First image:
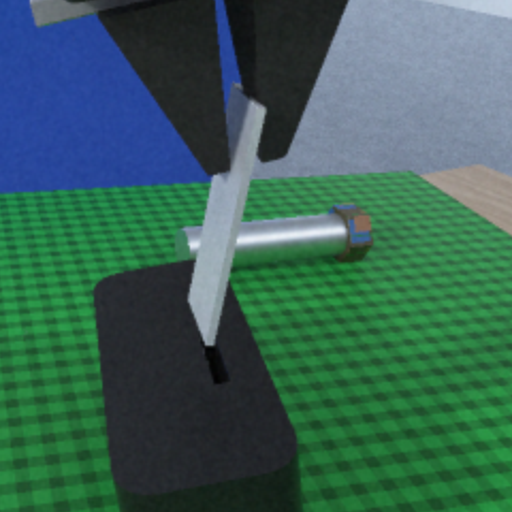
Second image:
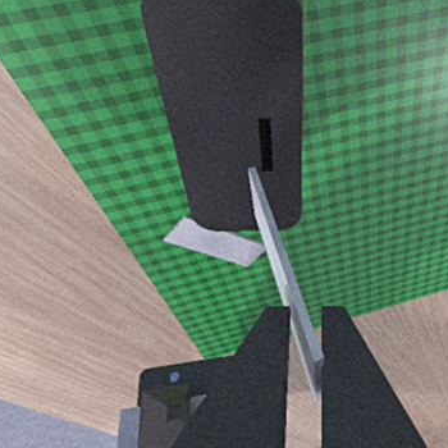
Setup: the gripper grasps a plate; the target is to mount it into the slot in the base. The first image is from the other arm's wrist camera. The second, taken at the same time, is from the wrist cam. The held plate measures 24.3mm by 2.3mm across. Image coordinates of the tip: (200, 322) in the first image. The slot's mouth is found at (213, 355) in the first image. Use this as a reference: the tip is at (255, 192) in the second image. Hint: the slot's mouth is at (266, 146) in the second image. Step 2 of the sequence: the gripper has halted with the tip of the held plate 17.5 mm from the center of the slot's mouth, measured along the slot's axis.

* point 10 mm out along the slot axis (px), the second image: (264, 164)
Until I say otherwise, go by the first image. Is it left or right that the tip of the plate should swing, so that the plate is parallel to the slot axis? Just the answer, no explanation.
right
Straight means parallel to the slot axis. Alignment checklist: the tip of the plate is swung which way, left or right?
left
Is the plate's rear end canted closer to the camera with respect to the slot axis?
no
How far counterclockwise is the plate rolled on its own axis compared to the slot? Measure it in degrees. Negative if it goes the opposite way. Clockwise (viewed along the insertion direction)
2
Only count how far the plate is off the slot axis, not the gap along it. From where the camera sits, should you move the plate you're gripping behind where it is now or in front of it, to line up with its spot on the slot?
Behind
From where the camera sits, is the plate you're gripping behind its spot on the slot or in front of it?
In front
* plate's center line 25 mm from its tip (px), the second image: (273, 245)
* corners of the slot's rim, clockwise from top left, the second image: (257, 118), (270, 118), (273, 171), (262, 172)
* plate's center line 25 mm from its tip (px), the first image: (216, 243)
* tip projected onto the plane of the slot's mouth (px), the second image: (258, 160)
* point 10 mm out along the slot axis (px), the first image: (210, 328)
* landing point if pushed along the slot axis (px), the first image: (206, 371)
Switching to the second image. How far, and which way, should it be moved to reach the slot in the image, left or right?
2.5 mm right
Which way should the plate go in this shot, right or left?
It should go right.
